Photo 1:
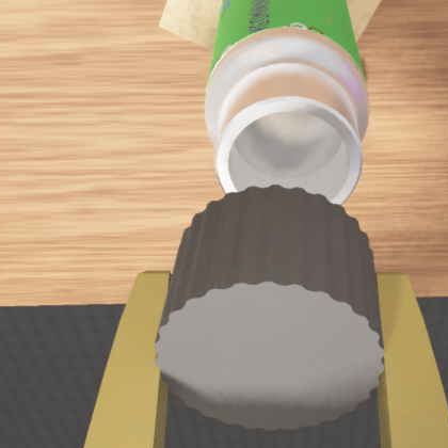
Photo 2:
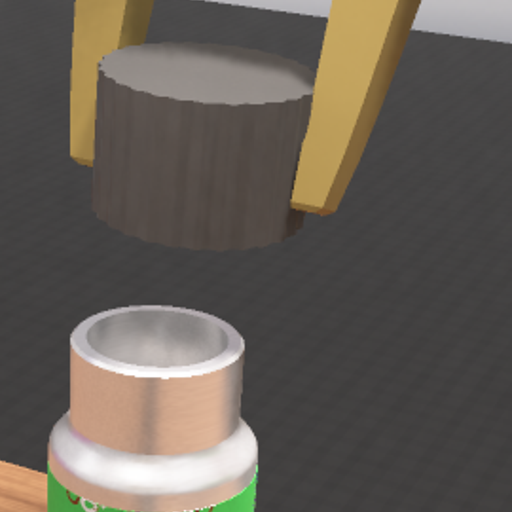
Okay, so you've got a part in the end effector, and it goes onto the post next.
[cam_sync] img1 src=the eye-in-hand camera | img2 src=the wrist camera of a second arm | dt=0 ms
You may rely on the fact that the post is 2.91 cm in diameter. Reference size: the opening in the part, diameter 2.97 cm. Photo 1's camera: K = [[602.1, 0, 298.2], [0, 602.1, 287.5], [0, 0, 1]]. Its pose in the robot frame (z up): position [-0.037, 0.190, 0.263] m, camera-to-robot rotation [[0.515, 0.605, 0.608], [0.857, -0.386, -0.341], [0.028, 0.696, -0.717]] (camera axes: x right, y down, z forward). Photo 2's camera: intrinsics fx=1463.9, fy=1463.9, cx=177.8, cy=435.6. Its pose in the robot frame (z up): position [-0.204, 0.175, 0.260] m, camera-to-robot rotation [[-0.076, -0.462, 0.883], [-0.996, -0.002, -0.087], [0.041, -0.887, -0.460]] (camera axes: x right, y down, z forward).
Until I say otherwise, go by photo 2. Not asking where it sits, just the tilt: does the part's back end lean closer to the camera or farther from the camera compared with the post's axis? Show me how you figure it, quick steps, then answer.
If it were straight, the part would be seen about 71° from end-on
It's seen about 70° from end-on
Its back end leans 71 - 70 = 1° closer to the camera, so its leading end points farther from the camera
=> Closer
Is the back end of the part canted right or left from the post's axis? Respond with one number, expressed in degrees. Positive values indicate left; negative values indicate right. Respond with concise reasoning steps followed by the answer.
Leading end at [197, 209]
20 mm back along its center line: [208, 89]
If it were straight, that would be at [204, 88]
The difference has a component of 4.3 px right
At about 6.36 px/mm, that's 4.3 / 6.36 = 0.7 mm
Its back end leans asin(0.7 / 20) = 2° that way, so its leading end points left
=> -2
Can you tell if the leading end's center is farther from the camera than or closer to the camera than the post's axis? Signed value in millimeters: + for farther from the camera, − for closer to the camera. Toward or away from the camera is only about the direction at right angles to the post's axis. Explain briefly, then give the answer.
Photo 2: leading end at [197, 209], post at [157, 337]
Photo 1: leading end at [276, 266], post at [289, 167]
Let g be the gap along the axis, d the offset away from photo 2's camera, and s the offset to the right in photo 2
s ≈ 5.7 mm
In photo 2 it looks 21.1 mm out along the axis: 0.92 g + 0.4 d - 0.01 s = 21.1
In photo 1 it looks 17.4 mm out along the axis: 0.54 g + 0.76 d + 0.35 s = 17.4
Solving: g = 20.5 mm, d = 5.7 mm
=> 5.7
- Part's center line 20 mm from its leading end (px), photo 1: [270, 351]
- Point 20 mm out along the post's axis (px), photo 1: [290, 231]
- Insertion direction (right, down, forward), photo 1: [-0.03, -0.70, 0.72]
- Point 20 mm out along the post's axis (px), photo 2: [161, 223]
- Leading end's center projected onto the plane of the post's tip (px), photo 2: [192, 326]
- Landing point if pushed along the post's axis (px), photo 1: [275, 198]
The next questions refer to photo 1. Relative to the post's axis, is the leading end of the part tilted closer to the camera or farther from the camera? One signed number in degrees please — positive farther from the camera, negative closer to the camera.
1
